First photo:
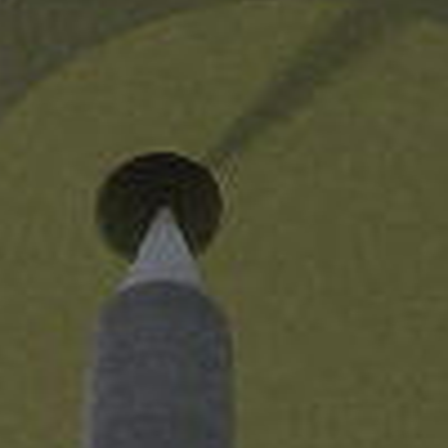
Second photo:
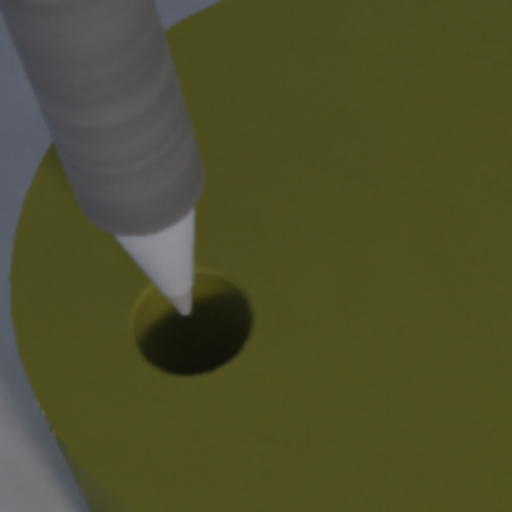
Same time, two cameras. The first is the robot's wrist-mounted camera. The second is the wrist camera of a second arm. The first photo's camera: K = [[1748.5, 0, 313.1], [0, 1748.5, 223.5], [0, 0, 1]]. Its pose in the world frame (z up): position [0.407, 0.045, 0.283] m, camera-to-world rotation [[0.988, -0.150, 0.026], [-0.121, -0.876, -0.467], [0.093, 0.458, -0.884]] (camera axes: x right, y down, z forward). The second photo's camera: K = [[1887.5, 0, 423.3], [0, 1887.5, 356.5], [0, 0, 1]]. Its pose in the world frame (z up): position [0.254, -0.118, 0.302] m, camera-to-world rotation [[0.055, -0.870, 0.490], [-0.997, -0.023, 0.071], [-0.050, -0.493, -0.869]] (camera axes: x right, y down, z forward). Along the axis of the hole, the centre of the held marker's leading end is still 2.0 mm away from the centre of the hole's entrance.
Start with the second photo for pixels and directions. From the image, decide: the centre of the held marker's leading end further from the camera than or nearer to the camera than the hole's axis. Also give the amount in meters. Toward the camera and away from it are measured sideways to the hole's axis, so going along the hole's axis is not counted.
Further, 0.001 m

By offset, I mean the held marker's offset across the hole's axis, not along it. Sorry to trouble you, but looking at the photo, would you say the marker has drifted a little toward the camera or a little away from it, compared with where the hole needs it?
away

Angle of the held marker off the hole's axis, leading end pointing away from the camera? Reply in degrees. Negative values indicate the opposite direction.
1.5

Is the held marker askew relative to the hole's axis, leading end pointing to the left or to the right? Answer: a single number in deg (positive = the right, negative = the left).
1.0

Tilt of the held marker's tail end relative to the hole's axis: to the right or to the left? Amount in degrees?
Left, 1.0 degrees

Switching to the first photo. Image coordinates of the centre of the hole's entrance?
(161, 211)

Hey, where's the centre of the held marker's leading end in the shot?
(165, 212)

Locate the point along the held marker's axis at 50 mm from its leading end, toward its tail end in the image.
(159, 413)

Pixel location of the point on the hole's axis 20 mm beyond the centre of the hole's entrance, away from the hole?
(164, 281)

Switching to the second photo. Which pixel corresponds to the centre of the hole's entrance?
(191, 321)

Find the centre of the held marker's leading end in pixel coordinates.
(185, 310)

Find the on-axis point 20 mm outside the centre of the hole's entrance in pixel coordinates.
(168, 246)

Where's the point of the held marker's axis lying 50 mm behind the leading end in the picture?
(115, 111)

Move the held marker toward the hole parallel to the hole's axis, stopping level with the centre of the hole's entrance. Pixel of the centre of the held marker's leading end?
(187, 317)

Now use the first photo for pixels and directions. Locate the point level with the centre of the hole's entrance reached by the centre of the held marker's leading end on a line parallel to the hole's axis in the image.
(165, 206)

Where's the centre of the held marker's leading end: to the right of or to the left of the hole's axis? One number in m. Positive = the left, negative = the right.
-0.001

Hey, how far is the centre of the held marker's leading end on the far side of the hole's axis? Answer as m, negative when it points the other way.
-0.001
